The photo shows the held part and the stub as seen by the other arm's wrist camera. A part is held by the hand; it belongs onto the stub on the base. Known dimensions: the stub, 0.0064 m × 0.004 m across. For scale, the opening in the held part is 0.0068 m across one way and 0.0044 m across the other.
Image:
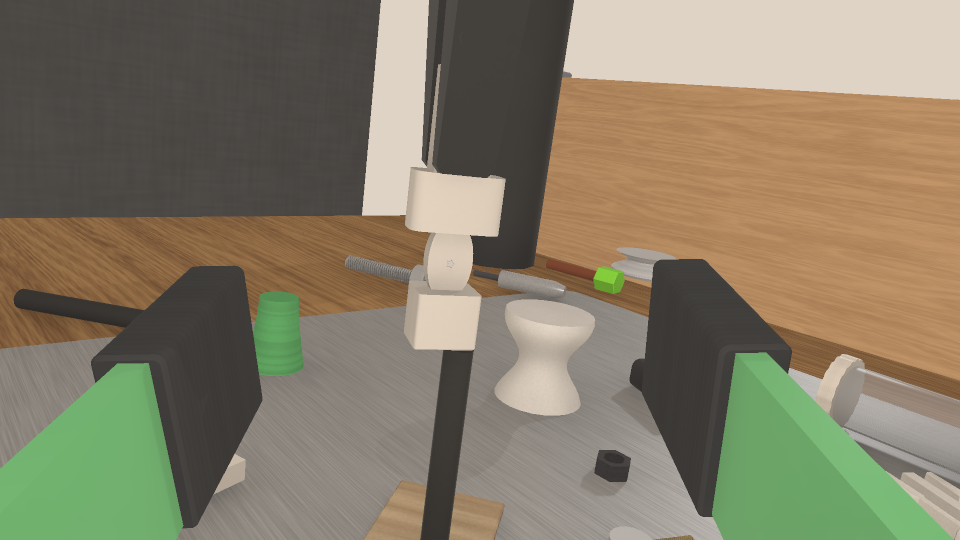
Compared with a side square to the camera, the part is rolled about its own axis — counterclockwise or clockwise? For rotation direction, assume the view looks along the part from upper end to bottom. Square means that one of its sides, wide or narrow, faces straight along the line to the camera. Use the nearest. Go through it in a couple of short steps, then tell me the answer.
Across its bottom, its midline runs from x=408, y=341 to x=468, y=342
Square to the camera, that would run from x=407, y=338 to x=469, y=345
So it's rolled about 17° counterclockwise
Answer: Counterclockwise
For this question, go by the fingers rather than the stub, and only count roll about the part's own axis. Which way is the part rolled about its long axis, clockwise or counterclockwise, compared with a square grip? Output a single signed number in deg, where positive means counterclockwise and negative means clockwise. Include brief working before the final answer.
Across its bottom, its midline runs from x=408, y=341 to x=468, y=342
Square in the fingers, that would run from x=408, y=341 to x=468, y=342
So it's rolled about 0°
Answer: 0
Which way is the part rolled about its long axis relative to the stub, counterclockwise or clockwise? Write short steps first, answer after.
Across its bottom, its midline runs from x=408, y=341 to x=468, y=342
Matched to the stub, that would run from x=408, y=335 to x=468, y=347
So it's rolled about 30° counterclockwise
Answer: Counterclockwise
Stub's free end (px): x=458, y=348
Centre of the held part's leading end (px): x=438, y=341
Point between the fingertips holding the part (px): x=456, y=172
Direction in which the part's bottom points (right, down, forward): [-0.13, 0.97, 0.22]
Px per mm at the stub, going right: 4.8
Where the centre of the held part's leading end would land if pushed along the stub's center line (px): x=438, y=345
